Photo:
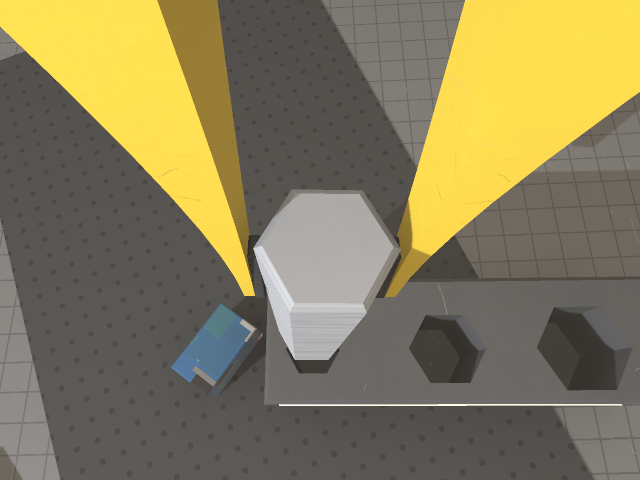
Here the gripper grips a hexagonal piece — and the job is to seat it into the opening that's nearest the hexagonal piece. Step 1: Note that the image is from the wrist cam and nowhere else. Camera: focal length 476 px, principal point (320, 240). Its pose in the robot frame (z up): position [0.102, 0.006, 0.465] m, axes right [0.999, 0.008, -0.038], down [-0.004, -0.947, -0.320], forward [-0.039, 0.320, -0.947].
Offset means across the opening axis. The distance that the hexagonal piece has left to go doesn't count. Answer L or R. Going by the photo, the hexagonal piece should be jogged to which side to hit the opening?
L

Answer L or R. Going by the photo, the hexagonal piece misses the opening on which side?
R

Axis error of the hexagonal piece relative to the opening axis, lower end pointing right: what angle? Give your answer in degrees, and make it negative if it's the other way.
-5

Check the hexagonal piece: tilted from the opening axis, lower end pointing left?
yes

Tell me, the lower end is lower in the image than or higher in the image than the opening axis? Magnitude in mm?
higher, 2.0 mm

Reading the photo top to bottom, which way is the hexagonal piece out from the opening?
Toward the top

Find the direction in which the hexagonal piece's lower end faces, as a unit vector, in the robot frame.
[-0.08, 0.01, -1.00]

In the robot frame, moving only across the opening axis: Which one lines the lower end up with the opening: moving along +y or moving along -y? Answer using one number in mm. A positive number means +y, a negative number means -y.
-2.0

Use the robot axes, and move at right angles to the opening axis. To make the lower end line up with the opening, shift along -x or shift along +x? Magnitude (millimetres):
-x, 1.5 mm

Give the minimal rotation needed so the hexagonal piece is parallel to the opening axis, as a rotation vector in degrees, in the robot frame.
[-1, -5, 0]

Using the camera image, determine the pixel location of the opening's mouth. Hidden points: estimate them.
(313, 349)

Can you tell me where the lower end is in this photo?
(311, 331)

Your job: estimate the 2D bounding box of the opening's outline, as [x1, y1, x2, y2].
[287, 325, 338, 373]

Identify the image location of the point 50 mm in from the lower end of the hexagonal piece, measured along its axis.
(316, 305)

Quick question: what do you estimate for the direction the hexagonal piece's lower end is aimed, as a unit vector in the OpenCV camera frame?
[-0.04, 0.31, 0.95]

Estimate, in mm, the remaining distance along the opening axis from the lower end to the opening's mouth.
Hard to tell from nearly end-on: roughly 34 to 55 mm. A side view would settle it.

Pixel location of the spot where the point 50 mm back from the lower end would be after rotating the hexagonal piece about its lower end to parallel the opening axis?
(300, 303)

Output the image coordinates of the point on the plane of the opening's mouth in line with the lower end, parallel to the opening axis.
(316, 344)
